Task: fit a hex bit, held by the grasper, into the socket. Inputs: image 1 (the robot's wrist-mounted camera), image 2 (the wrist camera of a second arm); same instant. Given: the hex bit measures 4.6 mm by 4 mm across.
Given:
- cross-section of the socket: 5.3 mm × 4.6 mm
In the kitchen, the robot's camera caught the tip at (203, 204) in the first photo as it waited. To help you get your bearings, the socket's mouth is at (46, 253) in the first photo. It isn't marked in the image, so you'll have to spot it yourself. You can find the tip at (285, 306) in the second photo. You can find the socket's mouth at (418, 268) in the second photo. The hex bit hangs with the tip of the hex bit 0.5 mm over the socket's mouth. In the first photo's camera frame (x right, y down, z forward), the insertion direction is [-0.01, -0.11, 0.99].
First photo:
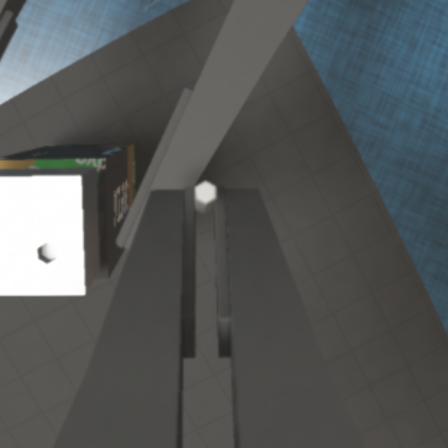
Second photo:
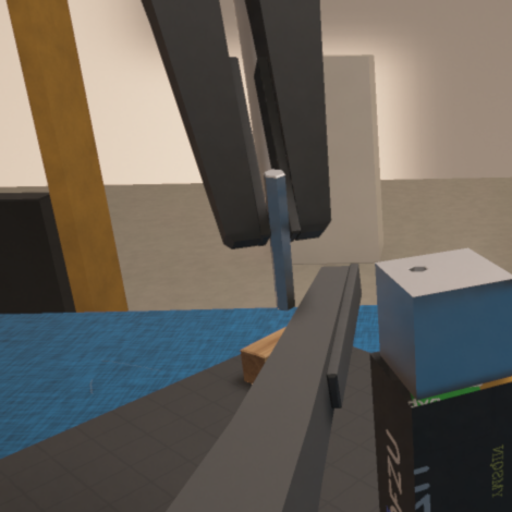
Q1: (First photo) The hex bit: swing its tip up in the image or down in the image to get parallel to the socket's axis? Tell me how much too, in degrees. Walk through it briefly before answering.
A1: Tip at (203, 204)
30 mm back along its center line: (205, 193)
If it were straight, that would be at (203, 222)
The difference has a component of 28.8 px up in the image
At about 5.04 px/mm, that's 28.8 / 5.04 = 5.7 mm
Its back end leans asin(5.7 / 30) = 11° that way, so its tip points down in the image
So: up, 11 degrees
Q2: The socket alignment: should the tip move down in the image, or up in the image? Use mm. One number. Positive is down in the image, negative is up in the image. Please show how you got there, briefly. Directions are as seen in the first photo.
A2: Tip at (203, 204), socket at (46, 253)
Gap along the axis ≈ 0.5 mm
Pushed straight in, it lands at (203, 204)
Its miss has a component of 49.8 px up in the image
Scale that way ≈ 4.16 px/mm
Offset = 49.8 / 4.16 = 12.0 mm
So: 12.0
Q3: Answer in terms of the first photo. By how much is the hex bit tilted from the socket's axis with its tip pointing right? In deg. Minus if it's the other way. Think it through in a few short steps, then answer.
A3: Tip at (203, 204)
30 mm back along its center line: (205, 193)
If it were straight, that would be at (203, 222)
The difference has a component of 2.1 px right
At about 5.08 px/mm, that's 2.1 / 5.08 = 0.4 mm
Its back end leans asin(0.4 / 30) = 1° that way, so its tip points left
So: -1
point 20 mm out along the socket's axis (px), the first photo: (28, 270)
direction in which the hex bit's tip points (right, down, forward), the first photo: [-0.03, 0.08, 1.00]
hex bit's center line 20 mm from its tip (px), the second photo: (279, 229)
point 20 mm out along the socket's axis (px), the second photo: (415, 196)
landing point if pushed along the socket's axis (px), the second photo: (286, 308)
